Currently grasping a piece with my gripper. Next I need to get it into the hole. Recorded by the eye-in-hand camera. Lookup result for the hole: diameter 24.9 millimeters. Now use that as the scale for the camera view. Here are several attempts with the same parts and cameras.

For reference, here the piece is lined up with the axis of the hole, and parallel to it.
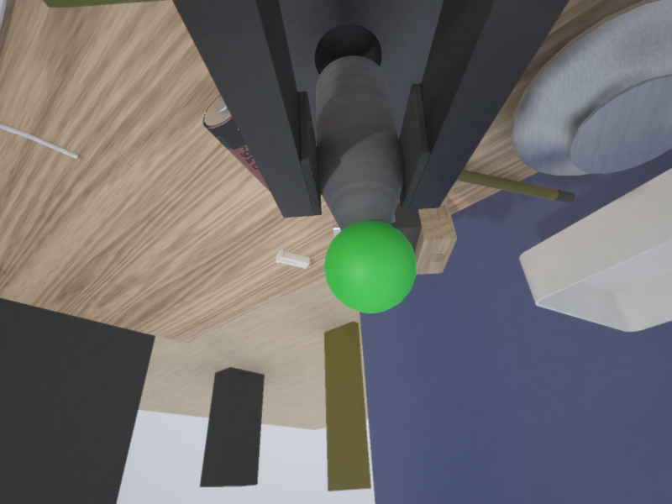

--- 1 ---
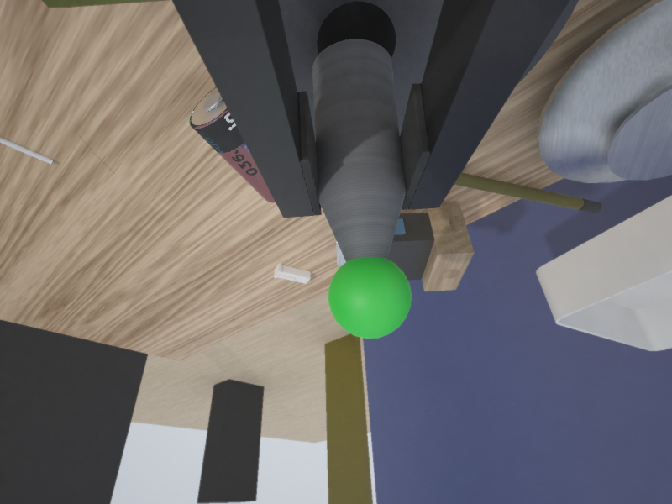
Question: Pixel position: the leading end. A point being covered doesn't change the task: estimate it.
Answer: x=351, y=68

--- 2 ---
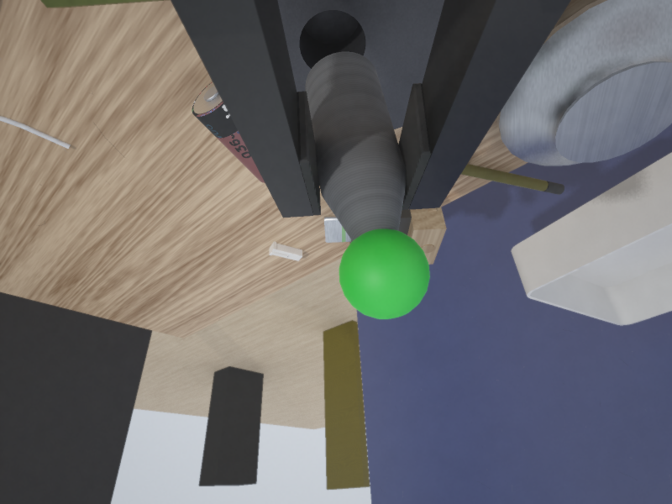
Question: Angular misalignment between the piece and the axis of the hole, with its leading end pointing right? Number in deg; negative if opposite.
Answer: -5
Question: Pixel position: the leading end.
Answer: x=341, y=85

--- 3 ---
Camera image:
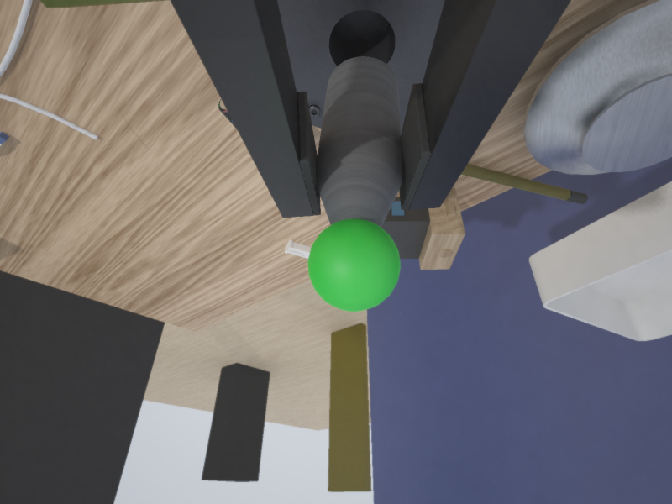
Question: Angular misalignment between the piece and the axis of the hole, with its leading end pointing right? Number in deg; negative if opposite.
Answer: +3
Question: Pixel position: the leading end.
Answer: x=362, y=90

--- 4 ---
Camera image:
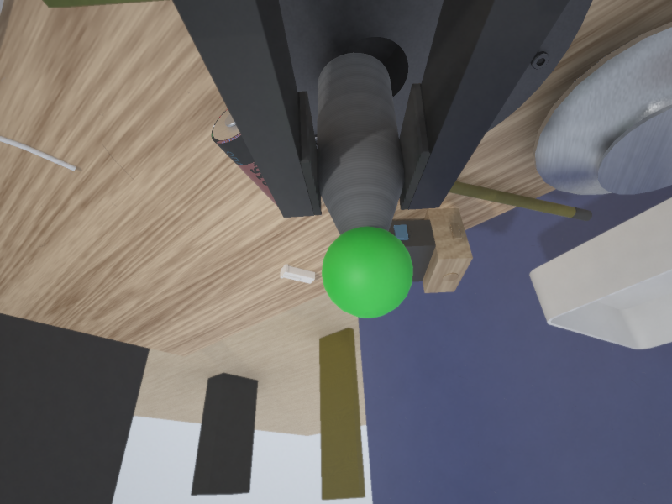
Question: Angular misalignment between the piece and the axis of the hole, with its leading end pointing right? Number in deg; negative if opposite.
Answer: +2
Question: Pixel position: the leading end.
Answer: x=353, y=86

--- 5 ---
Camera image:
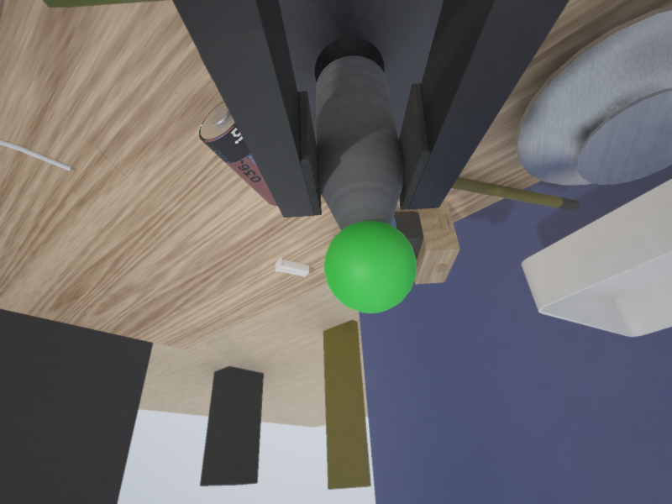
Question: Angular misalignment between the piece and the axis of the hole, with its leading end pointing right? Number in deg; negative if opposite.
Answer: 0
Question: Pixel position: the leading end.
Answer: x=351, y=89

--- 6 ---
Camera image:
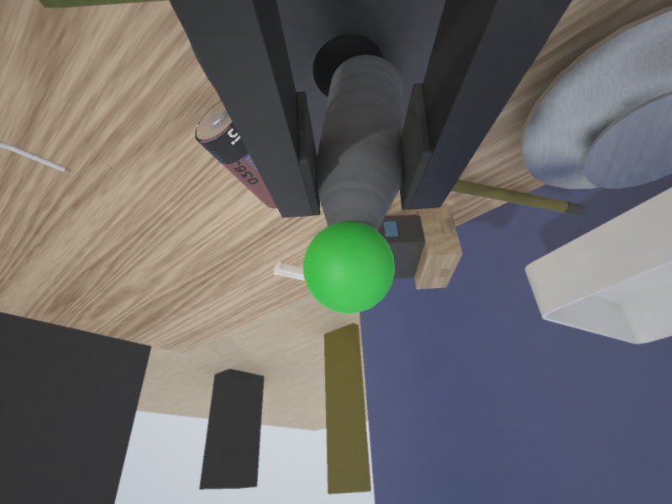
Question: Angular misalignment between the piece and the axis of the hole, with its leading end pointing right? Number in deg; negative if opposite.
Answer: +8
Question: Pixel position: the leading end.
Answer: x=366, y=89

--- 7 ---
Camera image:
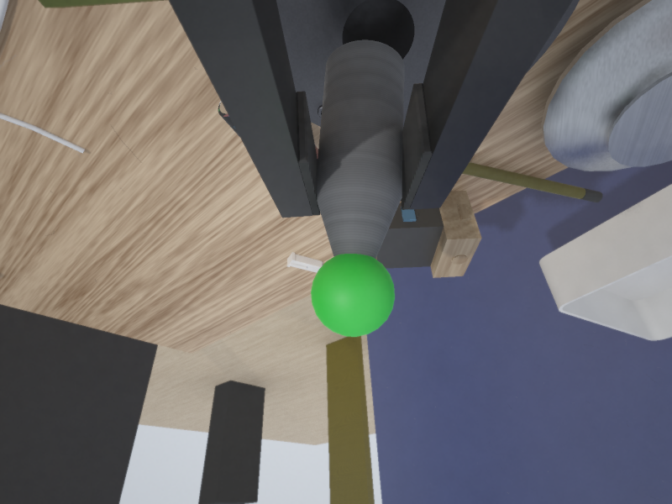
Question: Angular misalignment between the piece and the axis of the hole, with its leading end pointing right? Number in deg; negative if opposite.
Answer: +11
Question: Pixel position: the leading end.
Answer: x=364, y=69
